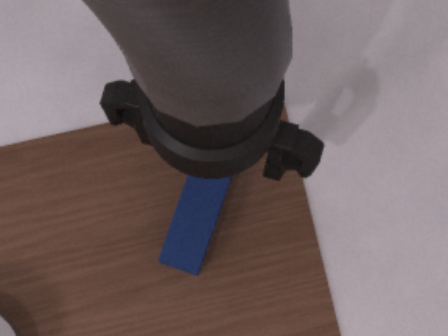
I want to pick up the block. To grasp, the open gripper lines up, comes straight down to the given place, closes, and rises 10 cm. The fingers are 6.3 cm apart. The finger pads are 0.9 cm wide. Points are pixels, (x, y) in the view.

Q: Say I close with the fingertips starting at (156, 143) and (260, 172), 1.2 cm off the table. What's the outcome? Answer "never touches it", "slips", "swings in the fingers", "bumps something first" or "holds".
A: holds
